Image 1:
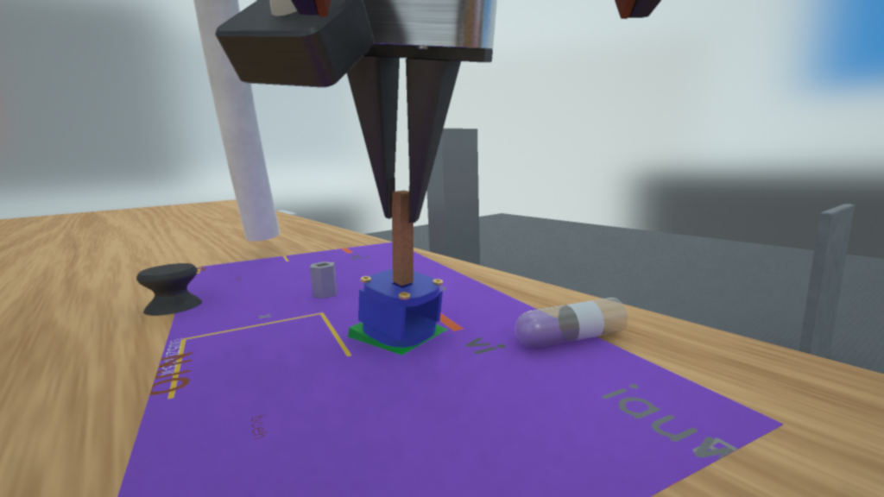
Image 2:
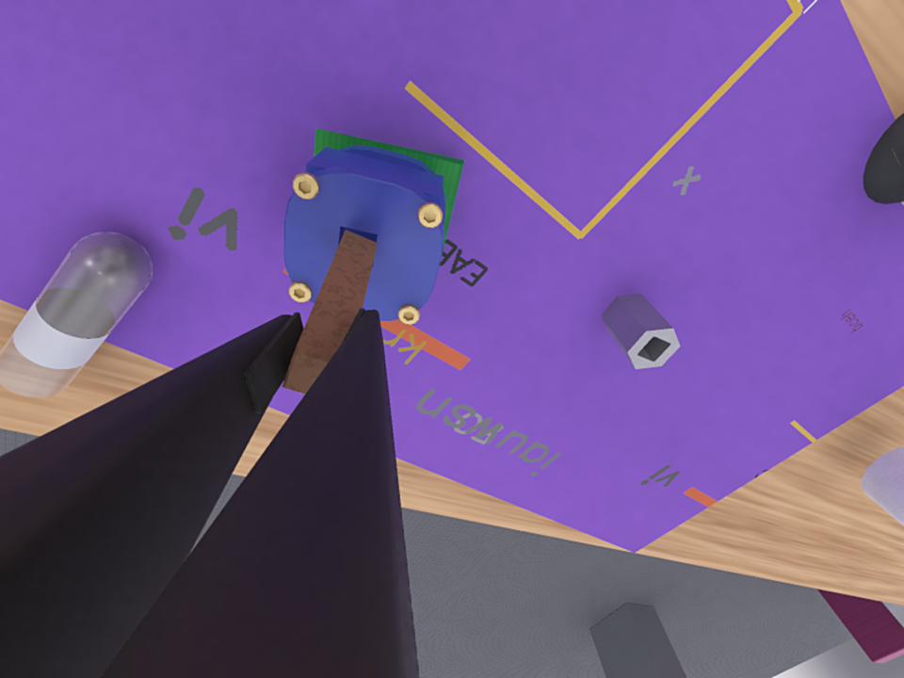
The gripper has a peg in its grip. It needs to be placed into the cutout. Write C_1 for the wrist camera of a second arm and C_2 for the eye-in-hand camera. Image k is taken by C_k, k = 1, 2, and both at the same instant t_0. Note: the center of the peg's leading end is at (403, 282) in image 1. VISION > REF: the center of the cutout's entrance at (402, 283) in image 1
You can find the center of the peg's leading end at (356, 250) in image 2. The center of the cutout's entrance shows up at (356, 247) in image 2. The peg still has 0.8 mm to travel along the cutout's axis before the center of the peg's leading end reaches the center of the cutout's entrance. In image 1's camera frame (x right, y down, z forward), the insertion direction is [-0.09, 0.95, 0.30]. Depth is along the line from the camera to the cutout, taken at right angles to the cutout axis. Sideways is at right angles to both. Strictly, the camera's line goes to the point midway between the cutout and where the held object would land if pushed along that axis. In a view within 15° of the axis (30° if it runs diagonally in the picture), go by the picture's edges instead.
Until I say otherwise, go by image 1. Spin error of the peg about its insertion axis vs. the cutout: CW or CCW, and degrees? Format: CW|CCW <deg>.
CW 12.5
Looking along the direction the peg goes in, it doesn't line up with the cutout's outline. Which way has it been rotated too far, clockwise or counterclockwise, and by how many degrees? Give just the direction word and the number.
clockwise 12.5
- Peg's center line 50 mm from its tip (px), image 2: (321, 356)
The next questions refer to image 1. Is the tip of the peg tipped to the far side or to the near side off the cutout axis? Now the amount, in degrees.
Near side, 1.0 degrees
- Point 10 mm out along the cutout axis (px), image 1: (403, 268)
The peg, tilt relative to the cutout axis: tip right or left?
Right
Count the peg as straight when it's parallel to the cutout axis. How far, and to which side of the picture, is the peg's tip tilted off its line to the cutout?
3.7° to the right
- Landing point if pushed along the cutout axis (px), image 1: (402, 283)
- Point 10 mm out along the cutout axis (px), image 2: (349, 262)
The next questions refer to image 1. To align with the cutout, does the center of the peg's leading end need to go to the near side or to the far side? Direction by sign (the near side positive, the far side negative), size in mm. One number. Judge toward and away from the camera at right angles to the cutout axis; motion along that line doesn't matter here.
0
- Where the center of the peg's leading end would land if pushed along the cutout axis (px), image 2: (356, 249)
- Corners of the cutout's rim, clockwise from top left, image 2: (340, 226), (377, 234), (372, 267), (336, 259)
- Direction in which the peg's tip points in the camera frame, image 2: [-0.05, -0.55, 0.83]
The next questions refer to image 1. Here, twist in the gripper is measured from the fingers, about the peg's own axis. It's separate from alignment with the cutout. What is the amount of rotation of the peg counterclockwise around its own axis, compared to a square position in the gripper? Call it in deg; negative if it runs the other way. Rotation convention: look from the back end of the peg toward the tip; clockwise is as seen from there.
-30.1
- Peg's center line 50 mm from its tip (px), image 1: (402, 202)
